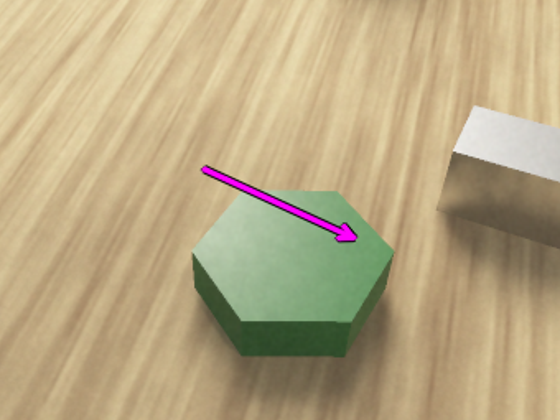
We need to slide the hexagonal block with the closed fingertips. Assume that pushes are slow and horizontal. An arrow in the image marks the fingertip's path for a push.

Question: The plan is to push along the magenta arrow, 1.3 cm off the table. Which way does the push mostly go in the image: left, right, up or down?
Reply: right

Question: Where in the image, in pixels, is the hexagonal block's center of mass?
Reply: (291, 270)

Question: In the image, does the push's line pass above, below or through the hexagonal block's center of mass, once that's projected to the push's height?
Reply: Above it

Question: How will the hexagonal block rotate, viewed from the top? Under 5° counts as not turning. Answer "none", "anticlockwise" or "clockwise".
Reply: clockwise
